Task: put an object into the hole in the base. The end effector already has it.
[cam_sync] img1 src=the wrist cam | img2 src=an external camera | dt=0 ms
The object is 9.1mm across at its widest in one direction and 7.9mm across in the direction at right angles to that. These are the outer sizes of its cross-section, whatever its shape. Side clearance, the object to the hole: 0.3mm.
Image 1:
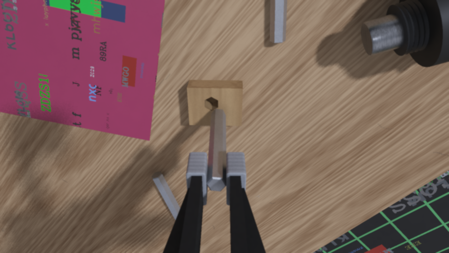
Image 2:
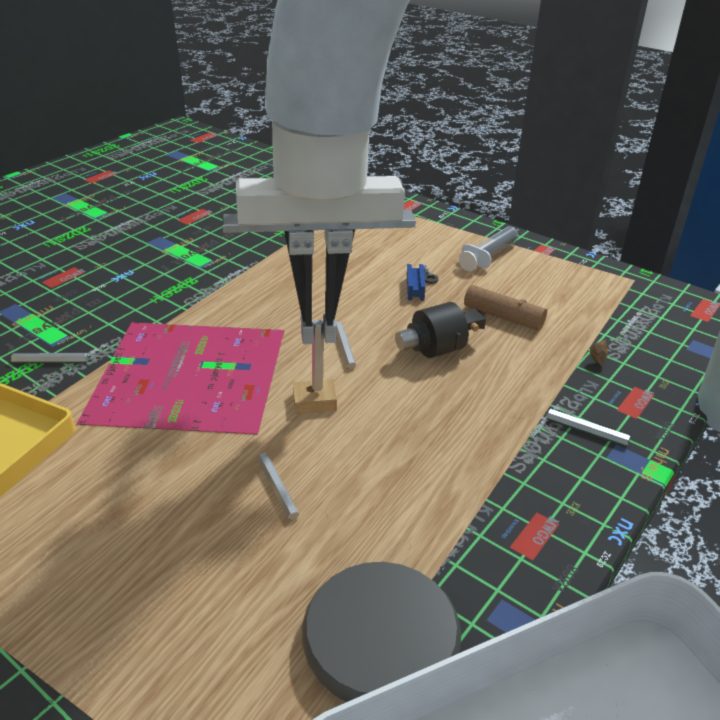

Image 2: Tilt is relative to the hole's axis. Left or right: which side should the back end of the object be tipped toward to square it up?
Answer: Left
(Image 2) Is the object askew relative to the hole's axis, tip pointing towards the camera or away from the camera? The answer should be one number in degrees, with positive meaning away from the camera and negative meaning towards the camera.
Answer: -0.5
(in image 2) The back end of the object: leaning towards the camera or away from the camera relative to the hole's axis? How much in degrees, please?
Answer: Away, 0.5°
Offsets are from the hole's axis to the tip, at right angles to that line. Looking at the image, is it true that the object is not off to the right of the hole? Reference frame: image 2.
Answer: No
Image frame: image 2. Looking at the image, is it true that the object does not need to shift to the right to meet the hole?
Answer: Yes
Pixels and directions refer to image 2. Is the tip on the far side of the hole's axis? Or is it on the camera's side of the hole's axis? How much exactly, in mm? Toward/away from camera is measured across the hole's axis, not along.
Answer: Camera's side, 4.6 mm
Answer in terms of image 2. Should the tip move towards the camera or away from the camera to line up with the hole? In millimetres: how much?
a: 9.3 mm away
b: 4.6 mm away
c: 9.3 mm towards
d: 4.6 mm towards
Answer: b
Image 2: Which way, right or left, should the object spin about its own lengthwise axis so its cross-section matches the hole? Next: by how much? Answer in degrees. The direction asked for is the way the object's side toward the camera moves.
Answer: Left, 23.3°
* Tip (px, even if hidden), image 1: (218, 114)
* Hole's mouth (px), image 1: (211, 103)
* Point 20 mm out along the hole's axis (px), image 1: (209, 120)
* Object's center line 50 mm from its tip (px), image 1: (217, 164)
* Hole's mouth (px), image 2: (311, 389)
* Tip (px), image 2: (317, 388)
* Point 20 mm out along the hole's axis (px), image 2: (310, 369)
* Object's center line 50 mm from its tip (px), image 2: (318, 338)
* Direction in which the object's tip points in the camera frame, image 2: [-0.04, 0.80, 0.59]
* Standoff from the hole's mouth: 4.3 mm
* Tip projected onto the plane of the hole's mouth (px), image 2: (317, 392)
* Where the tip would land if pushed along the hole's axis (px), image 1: (218, 110)
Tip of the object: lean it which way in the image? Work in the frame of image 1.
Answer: Right
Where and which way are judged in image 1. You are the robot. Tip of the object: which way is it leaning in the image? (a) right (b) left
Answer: b
